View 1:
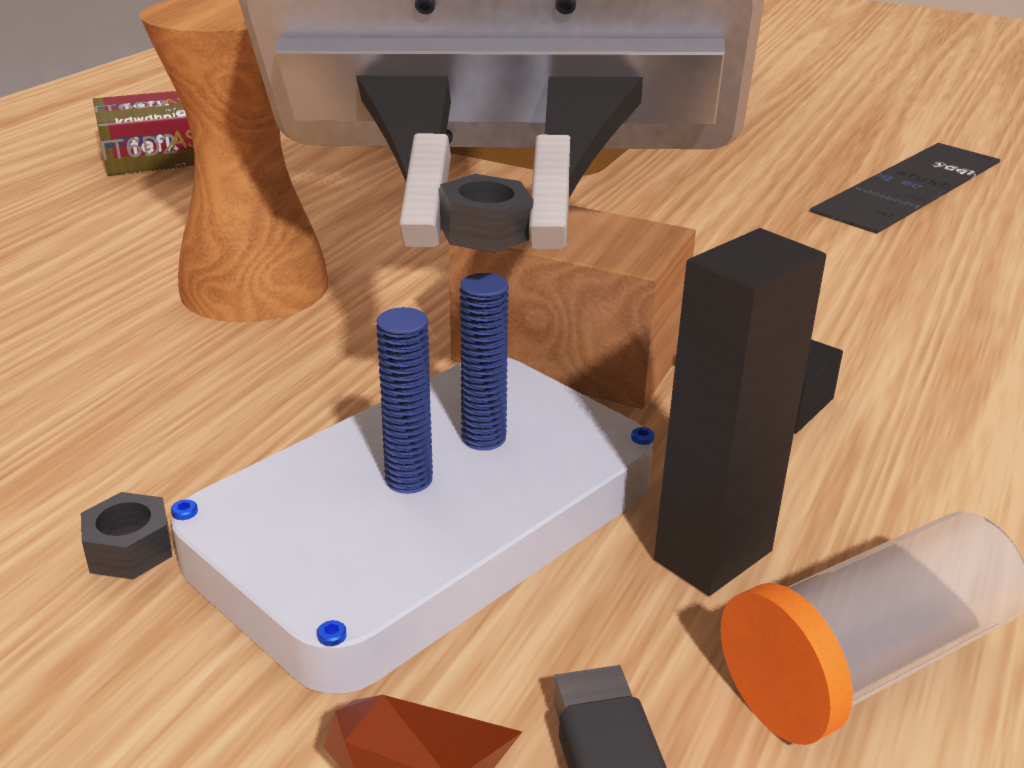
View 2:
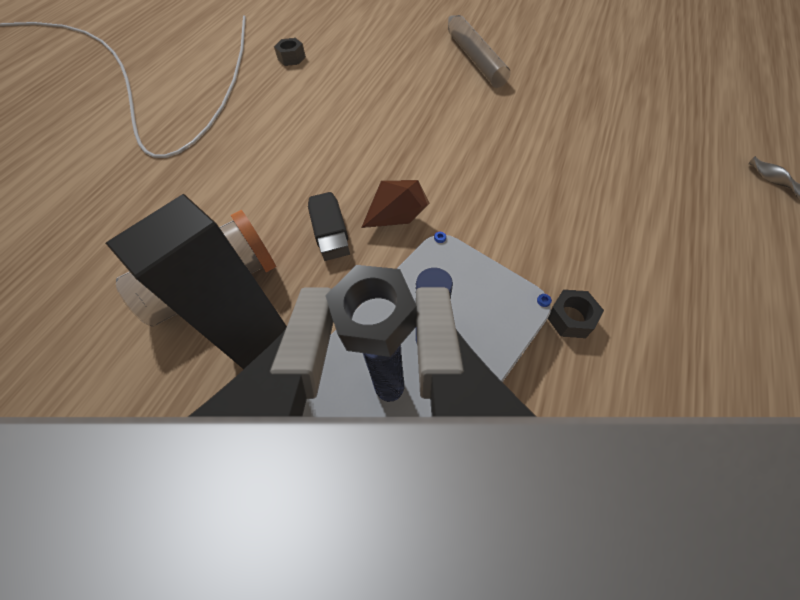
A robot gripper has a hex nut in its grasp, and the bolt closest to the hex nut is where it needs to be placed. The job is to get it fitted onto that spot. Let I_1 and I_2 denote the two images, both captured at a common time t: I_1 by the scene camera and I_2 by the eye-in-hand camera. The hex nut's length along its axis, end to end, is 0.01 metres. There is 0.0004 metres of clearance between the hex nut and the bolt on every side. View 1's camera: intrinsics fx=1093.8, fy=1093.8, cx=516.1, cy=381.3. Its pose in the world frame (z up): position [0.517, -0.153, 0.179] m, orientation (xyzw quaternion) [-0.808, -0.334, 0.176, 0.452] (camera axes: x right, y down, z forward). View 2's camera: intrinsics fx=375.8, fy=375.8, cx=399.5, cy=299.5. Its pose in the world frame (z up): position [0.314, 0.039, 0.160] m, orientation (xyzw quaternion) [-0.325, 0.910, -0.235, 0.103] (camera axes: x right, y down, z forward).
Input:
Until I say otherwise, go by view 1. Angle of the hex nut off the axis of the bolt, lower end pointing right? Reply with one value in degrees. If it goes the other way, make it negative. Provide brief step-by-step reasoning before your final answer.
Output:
Lower end at (484, 232)
10 mm back along its center line: (486, 192)
If it were straight, that would be at (484, 192)
The difference has a component of 2.2 px right
At about 4.38 px/mm, that's 2.2 / 4.38 = 0.5 mm
Its back end leans asin(0.5 / 10) = 3° that way, so its lower end points left
Final answer: -3
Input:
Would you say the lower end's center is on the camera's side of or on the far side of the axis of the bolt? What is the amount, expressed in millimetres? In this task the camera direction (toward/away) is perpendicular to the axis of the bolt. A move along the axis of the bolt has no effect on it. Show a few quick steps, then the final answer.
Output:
View 1: lower end at (484, 232), bolt at (484, 282)
View 2: lower end at (376, 319), bolt at (380, 341)
Let g be the gap along the axis, d the offset away from view 1's camera, and s the offset to the right in view 1
s ≈ 0.0 mm
In view 1 it looks 11.6 mm out along the axis: 0.89 g + 0.45 d = 11.6
In view 2 it looks 5.6 mm out along the axis: 0.41 g - 0.91 d + 0.1 s = 5.6
Solving: g = 13.1 mm, d = -0.2 mm
Final answer: camera's side, 0.2 mm
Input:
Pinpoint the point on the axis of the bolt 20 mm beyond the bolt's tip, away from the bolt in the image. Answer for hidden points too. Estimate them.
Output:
(484, 204)
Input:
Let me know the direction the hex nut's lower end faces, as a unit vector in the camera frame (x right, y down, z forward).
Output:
[-0.07, 0.84, 0.53]
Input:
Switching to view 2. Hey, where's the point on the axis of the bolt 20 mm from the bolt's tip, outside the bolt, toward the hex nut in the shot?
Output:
(373, 308)
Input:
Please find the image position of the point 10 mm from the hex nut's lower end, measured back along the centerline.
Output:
(370, 300)
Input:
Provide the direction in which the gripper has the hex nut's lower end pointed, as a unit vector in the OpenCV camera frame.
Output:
[0.09, 0.50, 0.86]
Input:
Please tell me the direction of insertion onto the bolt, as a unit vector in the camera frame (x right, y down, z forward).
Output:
[0.04, 0.49, 0.87]
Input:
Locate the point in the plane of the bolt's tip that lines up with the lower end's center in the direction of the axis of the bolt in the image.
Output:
(380, 340)
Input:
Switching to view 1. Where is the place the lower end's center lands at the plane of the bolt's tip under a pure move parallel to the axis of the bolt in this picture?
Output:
(484, 283)
